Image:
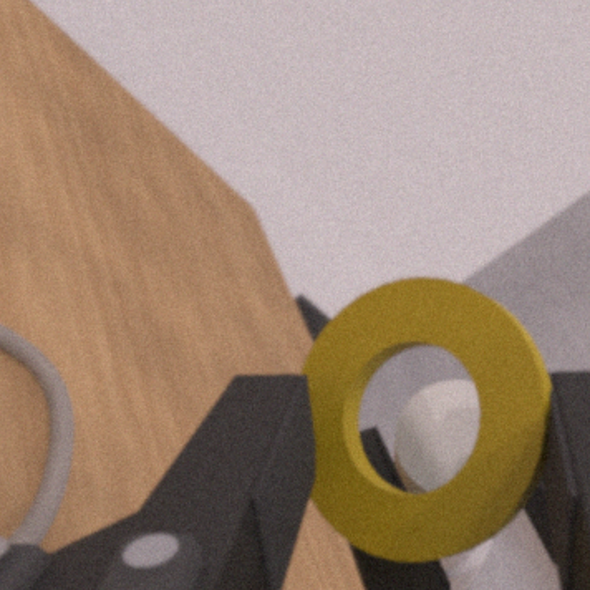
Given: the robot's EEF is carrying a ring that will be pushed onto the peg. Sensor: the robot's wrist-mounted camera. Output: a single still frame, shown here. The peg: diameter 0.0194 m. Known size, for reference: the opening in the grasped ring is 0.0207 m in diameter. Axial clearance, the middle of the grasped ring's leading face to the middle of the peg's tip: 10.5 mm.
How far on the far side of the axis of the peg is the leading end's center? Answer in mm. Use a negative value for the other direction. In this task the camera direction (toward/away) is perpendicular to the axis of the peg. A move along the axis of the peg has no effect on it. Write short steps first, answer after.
Leading end at [422, 420], peg at [458, 438]
Gap along the axis ≈ 10.5 mm
Pushed straight on, it lands at [419, 446]
Its miss has a component of 14.6 px towards the camera
Scale that way ≈ 6.18 px/mm
Offset = 14.6 / 6.18 = 2.4 mm
Answer: -2.4
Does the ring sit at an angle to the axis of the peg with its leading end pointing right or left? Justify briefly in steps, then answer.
Leading end at [422, 420]
10 mm back along its center line: [386, 414]
If it were straight, that would be at [425, 390]
The difference has a component of 34.8 px left
At about 7.89 px/mm, that's 34.8 / 7.89 = 4.4 mm
Its tail end leans asin(4.4 / 10) = 26° that way, so its leading end points right
Answer: Right
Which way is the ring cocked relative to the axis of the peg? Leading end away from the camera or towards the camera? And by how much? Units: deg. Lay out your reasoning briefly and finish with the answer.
Leading end at [422, 420]
10 mm back along its center line: [386, 414]
If it were straight, that would be at [425, 390]
The difference has a component of 24.4 px towards the camera
At about 7.26 px/mm, that's 24.4 / 7.26 = 3.4 mm
Its tail end leans asin(3.4 / 10) = 20° that way, so its leading end points away from the camera
Answer: Away, 20°
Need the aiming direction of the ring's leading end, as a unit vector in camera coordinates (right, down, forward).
[0.42, 0.06, 0.90]
